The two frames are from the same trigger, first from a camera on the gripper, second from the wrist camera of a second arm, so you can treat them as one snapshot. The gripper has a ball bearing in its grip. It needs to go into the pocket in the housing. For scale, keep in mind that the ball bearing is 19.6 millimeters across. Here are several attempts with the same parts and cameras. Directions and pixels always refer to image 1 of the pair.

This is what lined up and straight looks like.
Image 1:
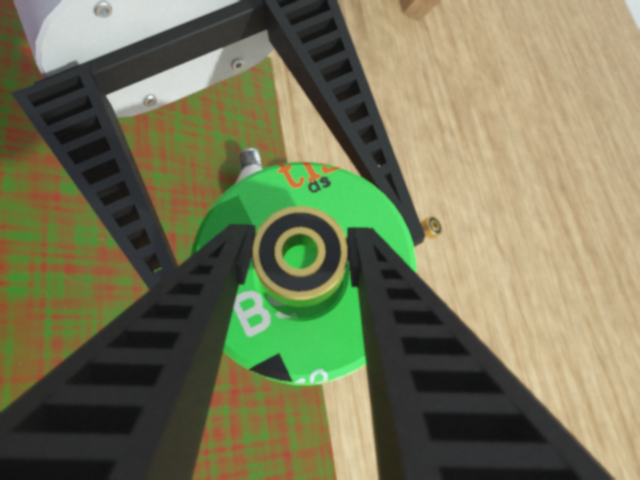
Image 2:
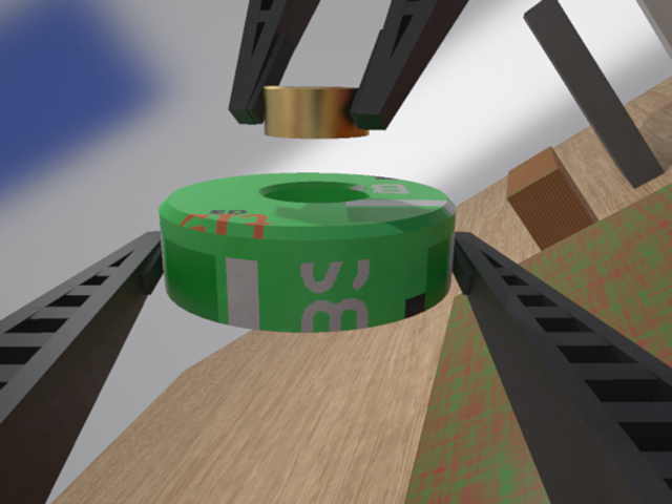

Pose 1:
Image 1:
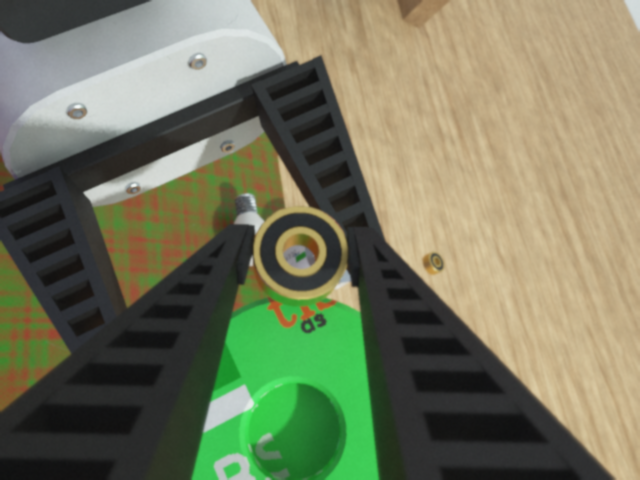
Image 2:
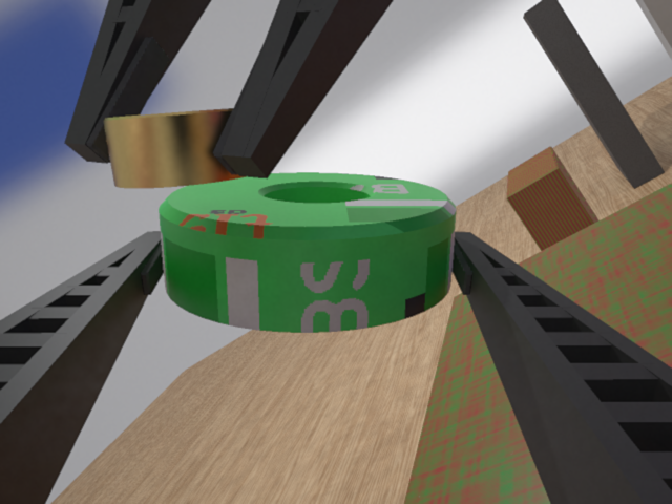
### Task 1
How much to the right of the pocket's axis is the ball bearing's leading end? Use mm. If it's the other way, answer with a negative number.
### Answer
1
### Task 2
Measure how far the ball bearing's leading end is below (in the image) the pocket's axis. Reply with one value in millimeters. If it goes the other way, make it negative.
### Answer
-35
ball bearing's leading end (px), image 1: [298, 261]
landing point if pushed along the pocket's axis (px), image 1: [298, 270]

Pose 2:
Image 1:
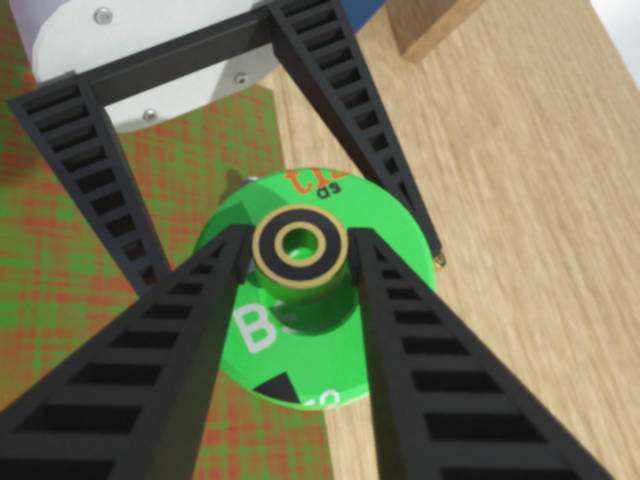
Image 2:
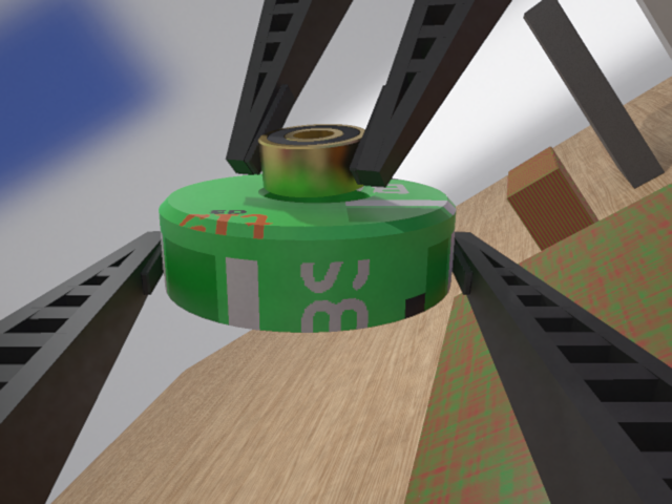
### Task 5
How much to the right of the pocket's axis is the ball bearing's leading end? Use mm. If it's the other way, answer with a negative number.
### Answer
-2
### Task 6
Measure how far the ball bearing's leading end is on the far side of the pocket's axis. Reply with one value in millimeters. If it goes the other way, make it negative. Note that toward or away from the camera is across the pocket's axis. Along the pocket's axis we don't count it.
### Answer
4
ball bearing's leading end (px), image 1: [300, 262]
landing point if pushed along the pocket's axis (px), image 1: [300, 266]

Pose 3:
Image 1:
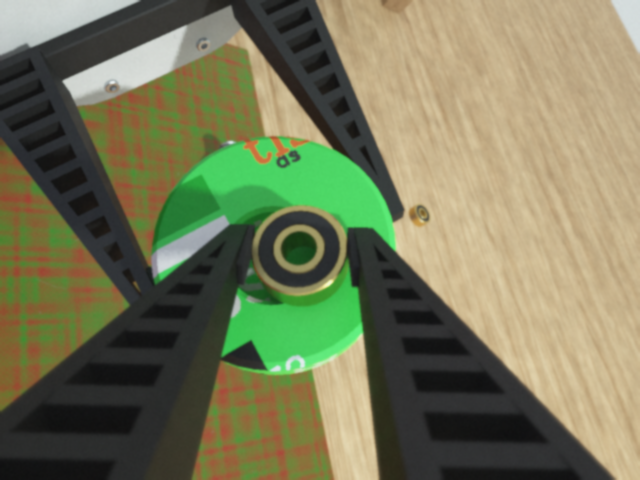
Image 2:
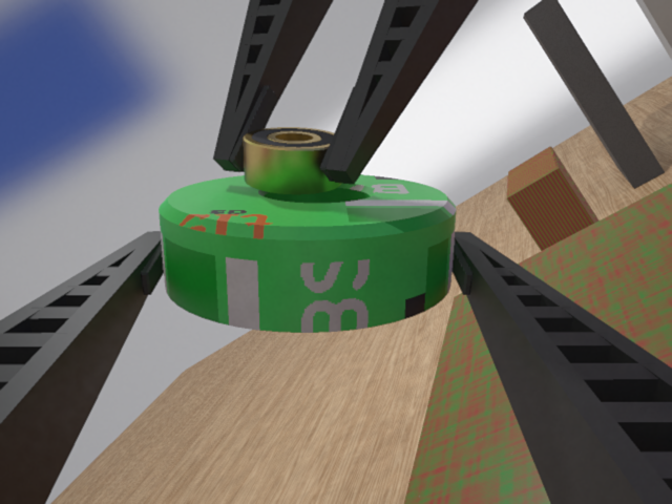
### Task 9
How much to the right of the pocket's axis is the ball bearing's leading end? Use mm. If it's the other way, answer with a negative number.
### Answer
6
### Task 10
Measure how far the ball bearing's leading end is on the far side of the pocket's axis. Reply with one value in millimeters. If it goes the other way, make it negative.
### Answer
-3
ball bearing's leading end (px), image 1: [303, 262]
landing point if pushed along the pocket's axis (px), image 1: [303, 264]

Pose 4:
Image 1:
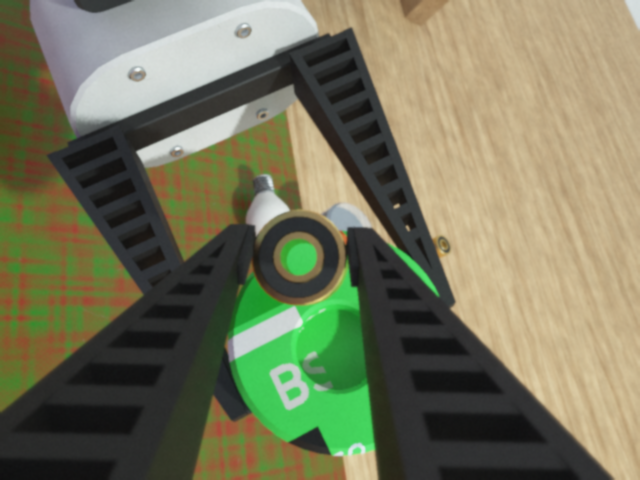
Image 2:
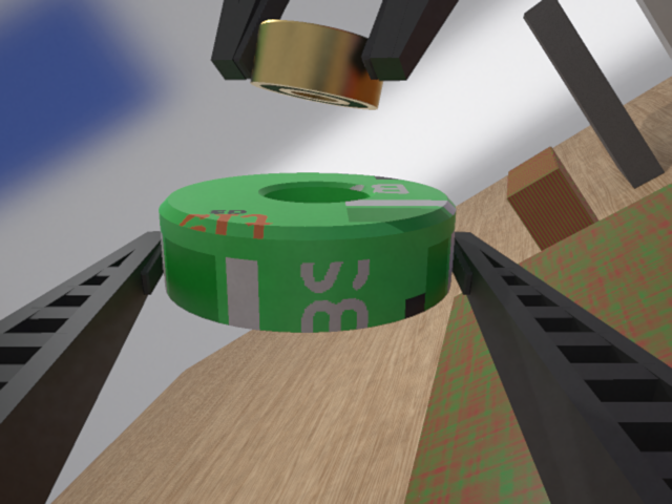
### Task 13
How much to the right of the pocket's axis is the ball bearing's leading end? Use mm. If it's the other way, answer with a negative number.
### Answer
-8
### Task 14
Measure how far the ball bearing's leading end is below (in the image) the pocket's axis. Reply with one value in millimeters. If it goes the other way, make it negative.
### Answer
-16
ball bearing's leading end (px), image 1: [303, 260]
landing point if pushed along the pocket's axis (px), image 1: [304, 278]
